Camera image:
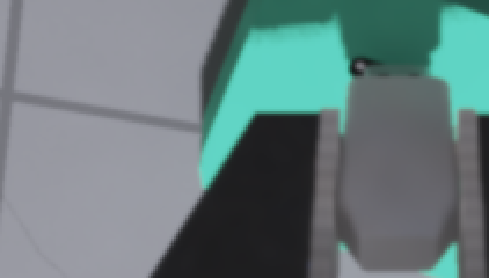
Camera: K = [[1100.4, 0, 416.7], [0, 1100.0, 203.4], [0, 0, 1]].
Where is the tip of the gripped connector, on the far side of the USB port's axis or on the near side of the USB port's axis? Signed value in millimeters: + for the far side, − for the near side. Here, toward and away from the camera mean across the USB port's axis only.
0.0
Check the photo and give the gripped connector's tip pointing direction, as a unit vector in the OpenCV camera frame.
[-0.01, -0.54, 0.84]
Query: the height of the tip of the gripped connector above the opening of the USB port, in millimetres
0.7 mm
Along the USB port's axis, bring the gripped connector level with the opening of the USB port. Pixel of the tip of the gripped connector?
(398, 71)
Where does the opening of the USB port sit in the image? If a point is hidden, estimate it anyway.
(382, 76)
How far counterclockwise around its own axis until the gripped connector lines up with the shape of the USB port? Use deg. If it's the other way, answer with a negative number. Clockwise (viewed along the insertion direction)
-24
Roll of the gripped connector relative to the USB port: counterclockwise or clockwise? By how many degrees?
counterclockwise, 24°
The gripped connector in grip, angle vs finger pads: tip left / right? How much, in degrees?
0°
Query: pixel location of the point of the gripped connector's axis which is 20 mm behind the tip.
(398, 156)
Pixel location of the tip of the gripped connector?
(398, 73)
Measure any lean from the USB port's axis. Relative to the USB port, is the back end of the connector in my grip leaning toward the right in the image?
No
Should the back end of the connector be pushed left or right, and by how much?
Right, 8°
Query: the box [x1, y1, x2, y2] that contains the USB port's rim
[347, 56, 416, 95]
